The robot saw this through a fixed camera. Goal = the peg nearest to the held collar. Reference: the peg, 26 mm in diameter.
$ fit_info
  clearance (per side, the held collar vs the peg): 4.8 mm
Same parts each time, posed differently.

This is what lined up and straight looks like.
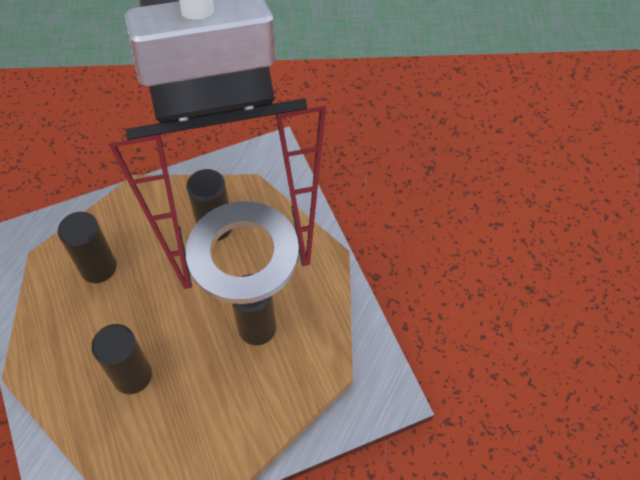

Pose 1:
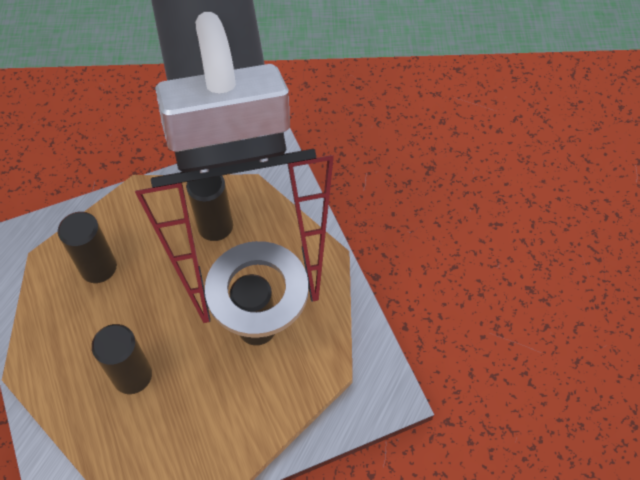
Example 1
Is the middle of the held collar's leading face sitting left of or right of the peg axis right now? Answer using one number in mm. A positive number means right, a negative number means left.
4.3

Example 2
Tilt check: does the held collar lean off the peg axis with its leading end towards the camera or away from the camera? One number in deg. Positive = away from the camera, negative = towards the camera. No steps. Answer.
0

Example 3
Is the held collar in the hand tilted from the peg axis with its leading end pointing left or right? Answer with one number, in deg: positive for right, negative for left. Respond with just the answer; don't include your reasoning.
0
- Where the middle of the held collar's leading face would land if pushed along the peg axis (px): (257, 291)

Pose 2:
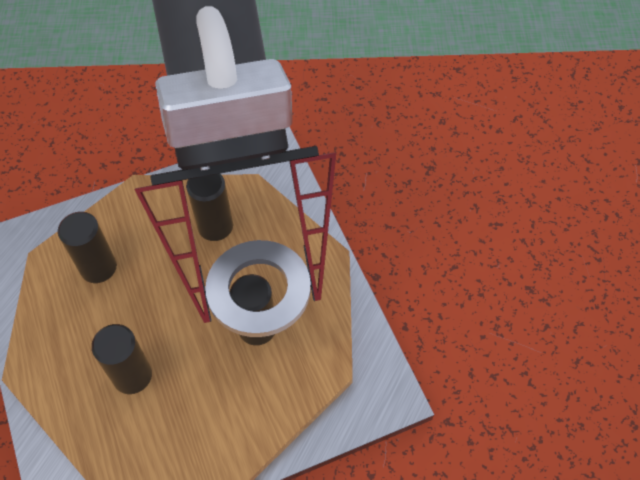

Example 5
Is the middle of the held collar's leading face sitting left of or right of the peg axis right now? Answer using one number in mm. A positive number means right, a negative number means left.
5.2

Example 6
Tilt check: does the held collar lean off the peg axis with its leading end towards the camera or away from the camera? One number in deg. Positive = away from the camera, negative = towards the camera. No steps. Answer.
-1

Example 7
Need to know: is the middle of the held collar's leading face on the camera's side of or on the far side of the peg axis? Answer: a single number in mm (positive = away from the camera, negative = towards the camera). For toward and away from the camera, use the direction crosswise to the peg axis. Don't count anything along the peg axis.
-3.7

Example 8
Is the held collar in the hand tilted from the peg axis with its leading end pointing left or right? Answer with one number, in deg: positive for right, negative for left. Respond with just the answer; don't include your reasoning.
0
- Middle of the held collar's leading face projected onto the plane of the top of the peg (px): (259, 295)

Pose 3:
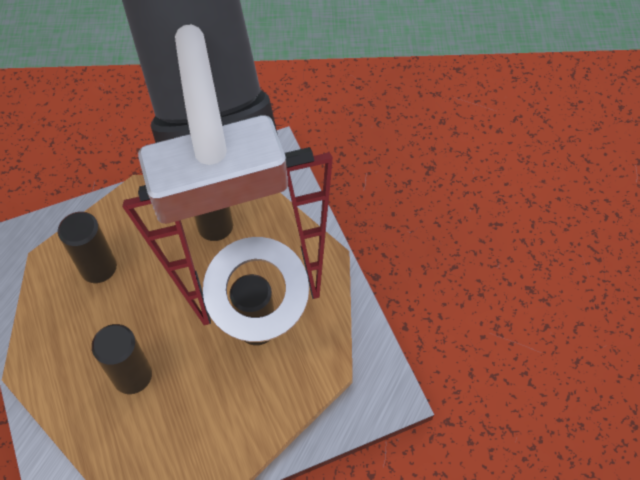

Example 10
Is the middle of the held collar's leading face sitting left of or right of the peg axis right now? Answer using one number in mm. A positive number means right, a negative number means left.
3.9

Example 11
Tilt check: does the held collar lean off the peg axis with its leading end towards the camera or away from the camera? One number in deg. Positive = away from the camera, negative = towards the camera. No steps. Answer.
16

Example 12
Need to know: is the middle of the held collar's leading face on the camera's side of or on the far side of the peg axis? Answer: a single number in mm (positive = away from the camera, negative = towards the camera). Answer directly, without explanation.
-5.4

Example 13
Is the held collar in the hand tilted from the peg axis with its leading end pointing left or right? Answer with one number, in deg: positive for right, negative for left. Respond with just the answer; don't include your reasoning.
3
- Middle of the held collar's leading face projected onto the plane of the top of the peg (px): (258, 297)

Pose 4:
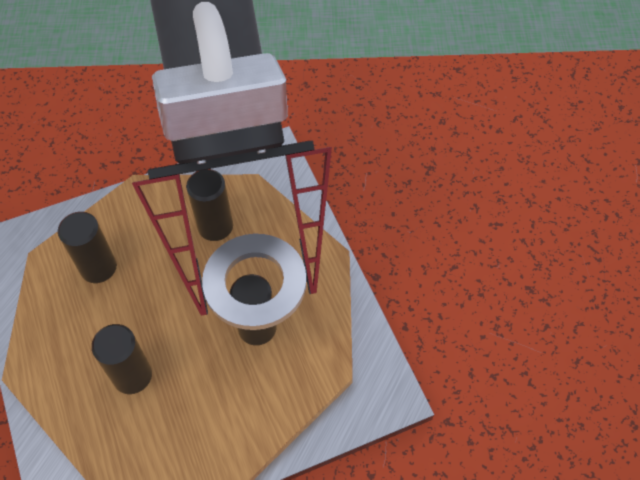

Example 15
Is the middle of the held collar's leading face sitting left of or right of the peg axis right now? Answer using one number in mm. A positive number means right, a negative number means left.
3.8

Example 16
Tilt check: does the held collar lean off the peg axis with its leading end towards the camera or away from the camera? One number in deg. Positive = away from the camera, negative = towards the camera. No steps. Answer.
0

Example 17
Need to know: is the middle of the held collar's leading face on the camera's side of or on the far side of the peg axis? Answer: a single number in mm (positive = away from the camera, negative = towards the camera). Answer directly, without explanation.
2.3

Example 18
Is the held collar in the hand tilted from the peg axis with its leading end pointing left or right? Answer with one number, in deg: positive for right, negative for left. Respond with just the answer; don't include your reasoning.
0
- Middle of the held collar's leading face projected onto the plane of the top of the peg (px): (255, 287)

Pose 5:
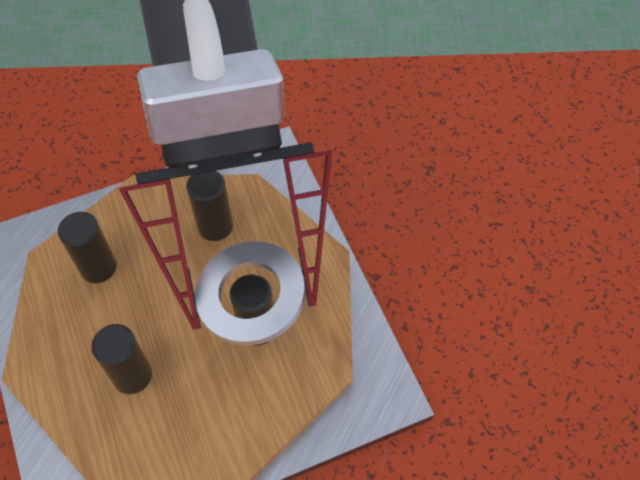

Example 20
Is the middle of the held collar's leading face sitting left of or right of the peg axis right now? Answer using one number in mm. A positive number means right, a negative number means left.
0.3

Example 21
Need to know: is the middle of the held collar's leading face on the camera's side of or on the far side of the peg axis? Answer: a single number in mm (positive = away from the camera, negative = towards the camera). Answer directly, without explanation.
-16.7

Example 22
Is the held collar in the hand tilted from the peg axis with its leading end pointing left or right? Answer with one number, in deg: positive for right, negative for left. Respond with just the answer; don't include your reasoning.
6
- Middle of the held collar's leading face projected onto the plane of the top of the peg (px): (255, 315)
